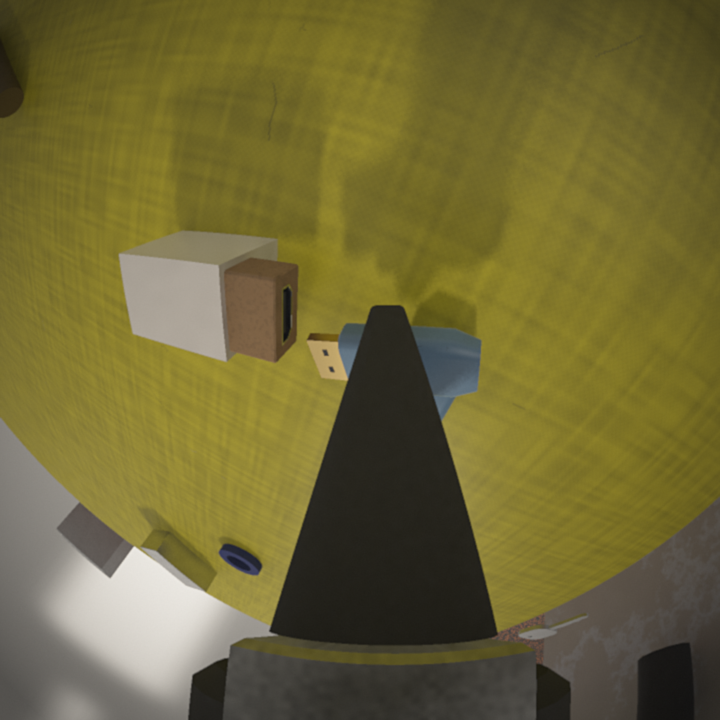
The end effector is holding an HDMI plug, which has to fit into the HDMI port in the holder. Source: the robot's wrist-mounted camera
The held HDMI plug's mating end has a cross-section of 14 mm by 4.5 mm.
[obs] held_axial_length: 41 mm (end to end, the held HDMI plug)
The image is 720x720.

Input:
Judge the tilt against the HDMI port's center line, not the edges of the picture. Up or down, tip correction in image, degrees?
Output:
Up 9°

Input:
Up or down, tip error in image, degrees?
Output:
Down 9°

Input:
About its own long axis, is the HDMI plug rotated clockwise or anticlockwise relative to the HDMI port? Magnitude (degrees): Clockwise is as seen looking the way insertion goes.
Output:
18° anticlockwise

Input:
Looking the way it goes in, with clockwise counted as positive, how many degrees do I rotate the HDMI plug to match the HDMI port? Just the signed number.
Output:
+18

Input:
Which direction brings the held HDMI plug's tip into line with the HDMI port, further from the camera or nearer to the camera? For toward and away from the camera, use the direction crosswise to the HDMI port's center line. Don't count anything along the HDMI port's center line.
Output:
Nearer

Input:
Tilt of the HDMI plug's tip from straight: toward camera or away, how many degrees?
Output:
Away, 9°

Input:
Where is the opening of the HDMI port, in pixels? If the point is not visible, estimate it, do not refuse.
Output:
(287, 313)

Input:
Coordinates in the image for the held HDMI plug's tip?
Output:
(316, 353)

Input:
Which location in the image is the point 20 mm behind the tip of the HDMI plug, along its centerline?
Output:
(391, 359)

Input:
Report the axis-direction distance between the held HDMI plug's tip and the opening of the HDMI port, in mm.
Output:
7.5

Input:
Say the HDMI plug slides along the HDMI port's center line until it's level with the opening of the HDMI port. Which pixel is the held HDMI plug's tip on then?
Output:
(290, 347)

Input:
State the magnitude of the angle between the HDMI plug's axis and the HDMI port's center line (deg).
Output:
12
